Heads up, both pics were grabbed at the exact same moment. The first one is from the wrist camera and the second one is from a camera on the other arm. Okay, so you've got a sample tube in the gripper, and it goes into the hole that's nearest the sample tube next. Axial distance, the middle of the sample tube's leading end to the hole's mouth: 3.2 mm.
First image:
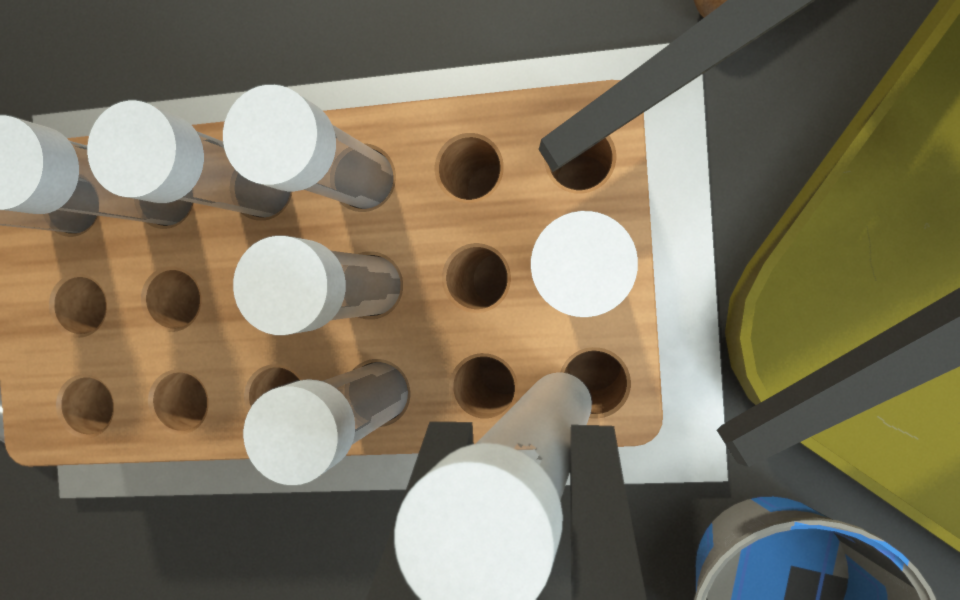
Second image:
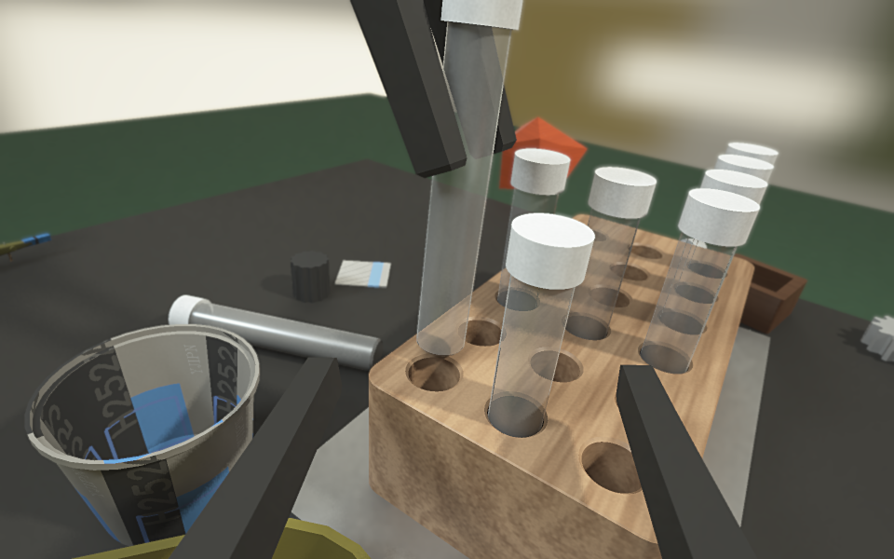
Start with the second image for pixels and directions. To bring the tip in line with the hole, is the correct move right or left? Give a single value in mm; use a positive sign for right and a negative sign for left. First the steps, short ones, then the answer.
Tip at (440, 343), hole at (434, 371)
Gap along the axis ≈ 3.2 mm
Pushed straight in, it lands at (439, 352)
Its miss has a component of 3.3 px right
Scale that way ≈ 3.56 px/mm
Offset = 3.3 / 3.56 = 0.9 mm
So: -0.9

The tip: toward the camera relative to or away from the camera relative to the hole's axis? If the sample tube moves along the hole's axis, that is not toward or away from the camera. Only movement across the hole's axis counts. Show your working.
Tip at (440, 343), hole at (434, 371)
Gap along the axis ≈ 3.2 mm
Pushed straight in, it lands at (439, 352)
Its miss has a component of 19.2 px away from the camera
Scale that way ≈ 2.27 px/mm
Offset = 19.2 / 2.27 = 8.5 mm
So: Away

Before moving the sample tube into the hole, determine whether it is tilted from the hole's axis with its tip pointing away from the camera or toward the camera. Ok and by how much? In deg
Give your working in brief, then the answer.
If it were straight, the sample tube would be seen about 53° from end-on
It's seen about 56° from end-on
Its back end leans 56 - 53 = 3° away from the camera, so its tip points toward the camera
So: Toward, 3°

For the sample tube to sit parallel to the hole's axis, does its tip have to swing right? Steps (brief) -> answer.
Tip at (440, 343)
50 mm back along its center line: (461, 170)
If it were straight, that would be at (455, 172)
The difference has a component of 5.9 px right
At about 4.22 px/mm, that's 5.9 / 4.22 = 1.4 mm
Its back end leans asin(1.4 / 50) = 2° that way, so its tip points left
So: Yes
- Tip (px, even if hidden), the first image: (560, 403)
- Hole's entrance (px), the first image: (594, 382)
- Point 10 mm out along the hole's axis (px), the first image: (594, 389)
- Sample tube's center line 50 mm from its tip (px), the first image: (528, 454)
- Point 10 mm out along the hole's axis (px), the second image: (437, 341)
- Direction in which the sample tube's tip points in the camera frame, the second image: [-0.11, 0.89, 0.45]
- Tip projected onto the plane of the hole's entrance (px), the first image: (561, 400)

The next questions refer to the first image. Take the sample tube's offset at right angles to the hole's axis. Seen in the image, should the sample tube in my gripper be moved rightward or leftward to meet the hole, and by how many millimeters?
Rightward, 7.4 mm

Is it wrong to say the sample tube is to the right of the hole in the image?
Yes
